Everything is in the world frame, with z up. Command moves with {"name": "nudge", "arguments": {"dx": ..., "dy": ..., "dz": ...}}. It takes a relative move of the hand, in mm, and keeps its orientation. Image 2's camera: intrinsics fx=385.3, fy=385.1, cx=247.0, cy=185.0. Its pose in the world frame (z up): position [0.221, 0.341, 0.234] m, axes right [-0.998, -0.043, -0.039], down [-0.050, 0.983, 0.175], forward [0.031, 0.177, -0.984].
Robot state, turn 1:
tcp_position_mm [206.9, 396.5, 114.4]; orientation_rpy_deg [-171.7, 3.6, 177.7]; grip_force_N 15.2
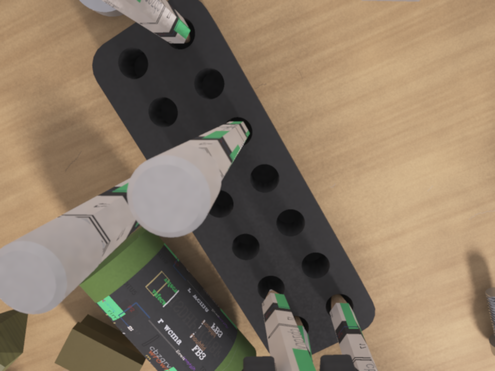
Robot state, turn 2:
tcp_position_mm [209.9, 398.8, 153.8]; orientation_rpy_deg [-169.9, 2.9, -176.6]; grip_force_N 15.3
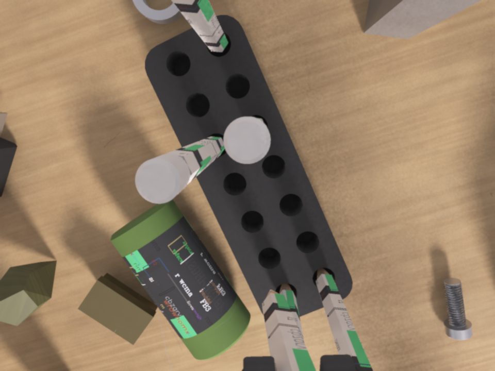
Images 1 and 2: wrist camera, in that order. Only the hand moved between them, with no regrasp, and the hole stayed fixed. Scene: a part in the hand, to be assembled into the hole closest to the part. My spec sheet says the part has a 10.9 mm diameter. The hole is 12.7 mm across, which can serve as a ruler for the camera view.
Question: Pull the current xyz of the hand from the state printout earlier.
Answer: [209.9, 398.8, 153.8]
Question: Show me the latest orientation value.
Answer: [-169.9, 2.9, -176.6]
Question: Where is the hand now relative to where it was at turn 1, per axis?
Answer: [3.0, 2.3, 39.4]
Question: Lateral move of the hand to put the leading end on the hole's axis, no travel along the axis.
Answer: {"name": "nudge", "arguments": {"dx": 0.0, "dy": 0.5, "dz": 0.0}}
